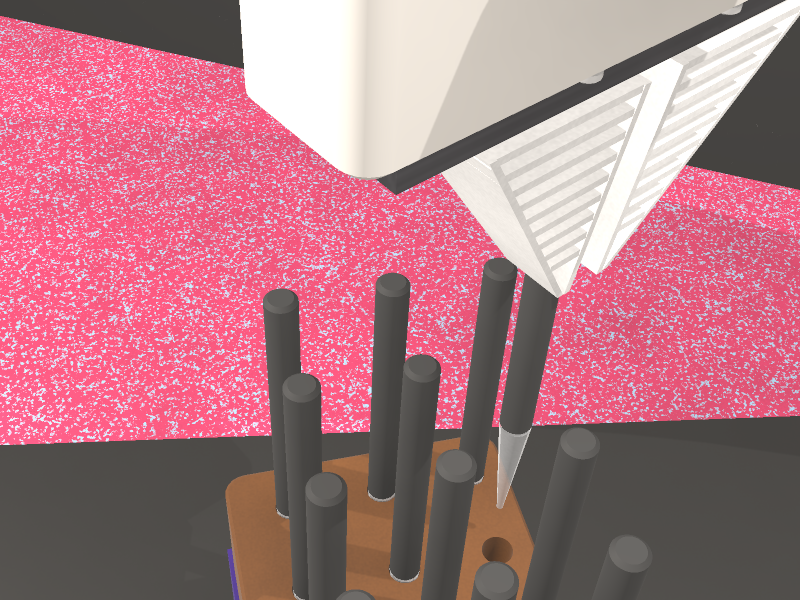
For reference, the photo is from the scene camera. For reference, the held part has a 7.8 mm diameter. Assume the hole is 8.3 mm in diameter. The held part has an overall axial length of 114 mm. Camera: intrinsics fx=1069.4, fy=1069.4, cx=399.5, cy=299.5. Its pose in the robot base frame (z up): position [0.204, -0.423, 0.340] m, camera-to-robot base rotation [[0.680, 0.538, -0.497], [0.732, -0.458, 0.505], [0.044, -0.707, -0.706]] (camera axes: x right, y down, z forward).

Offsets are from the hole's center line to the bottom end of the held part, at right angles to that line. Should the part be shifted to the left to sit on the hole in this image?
No

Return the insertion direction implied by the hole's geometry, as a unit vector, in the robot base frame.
[0.00, 0.00, -1.00]

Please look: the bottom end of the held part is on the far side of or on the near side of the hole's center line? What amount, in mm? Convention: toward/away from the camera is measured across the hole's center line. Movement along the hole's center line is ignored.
far side, 5.7 mm

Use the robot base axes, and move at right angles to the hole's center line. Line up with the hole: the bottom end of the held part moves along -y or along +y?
-y

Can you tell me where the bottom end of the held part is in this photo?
(499, 506)

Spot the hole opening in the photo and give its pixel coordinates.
(497, 550)

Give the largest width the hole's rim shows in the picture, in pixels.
32 px

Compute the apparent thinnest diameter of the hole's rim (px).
27 px

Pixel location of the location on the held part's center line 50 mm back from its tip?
(523, 381)

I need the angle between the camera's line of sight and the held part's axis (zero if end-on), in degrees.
35°

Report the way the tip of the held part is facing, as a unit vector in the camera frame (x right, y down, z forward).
[-0.04, 0.71, 0.71]

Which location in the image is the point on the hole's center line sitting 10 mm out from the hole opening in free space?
(501, 529)

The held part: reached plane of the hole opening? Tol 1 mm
no

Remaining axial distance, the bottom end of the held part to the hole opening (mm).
11.7 mm
